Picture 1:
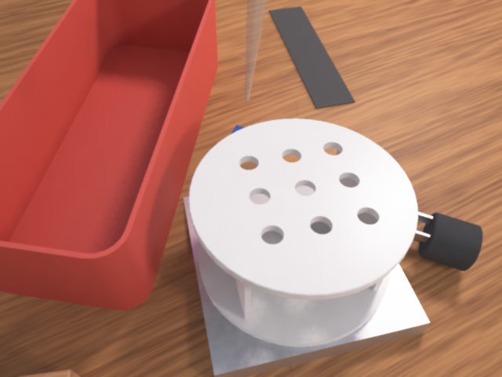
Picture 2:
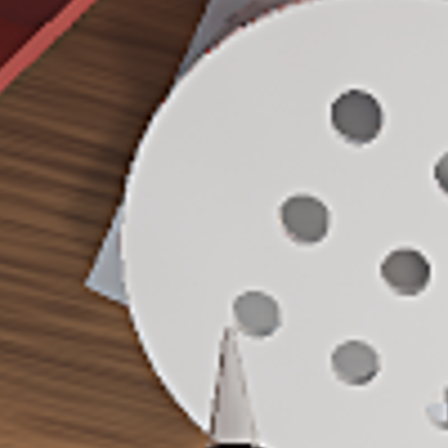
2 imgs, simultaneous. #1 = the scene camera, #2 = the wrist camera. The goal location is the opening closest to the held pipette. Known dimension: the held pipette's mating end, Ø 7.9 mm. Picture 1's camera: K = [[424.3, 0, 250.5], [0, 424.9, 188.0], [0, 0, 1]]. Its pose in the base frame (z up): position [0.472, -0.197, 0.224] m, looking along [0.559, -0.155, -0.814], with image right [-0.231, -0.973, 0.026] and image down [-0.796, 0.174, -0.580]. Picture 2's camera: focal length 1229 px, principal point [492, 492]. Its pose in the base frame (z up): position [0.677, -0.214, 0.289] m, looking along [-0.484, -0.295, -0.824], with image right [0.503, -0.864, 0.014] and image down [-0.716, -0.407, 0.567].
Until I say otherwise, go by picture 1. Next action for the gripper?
Swing the held pipette's tail end 5° left and 5° toward the camera, pivoting on its tip. Move the held pipette 6 mm right and 4 mm away from the camera. Then guide it straight in.
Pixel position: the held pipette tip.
[246, 99]
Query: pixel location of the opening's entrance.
[259, 196]
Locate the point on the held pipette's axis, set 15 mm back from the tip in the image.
[250, 60]
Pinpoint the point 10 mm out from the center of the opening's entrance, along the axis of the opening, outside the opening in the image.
[260, 182]
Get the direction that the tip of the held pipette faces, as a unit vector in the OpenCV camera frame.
[-0.10, 0.72, 0.69]
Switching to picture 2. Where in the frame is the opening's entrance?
[304, 220]
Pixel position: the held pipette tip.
[229, 331]
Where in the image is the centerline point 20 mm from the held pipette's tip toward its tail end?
[231, 384]
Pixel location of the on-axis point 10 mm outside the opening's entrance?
[300, 235]
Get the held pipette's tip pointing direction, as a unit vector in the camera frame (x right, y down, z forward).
[-0.20, -0.49, 0.85]
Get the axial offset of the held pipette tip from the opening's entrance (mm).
59
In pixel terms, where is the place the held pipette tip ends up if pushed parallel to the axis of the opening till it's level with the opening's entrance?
[266, 216]
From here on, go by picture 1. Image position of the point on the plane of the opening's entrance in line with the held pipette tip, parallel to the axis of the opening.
[247, 203]
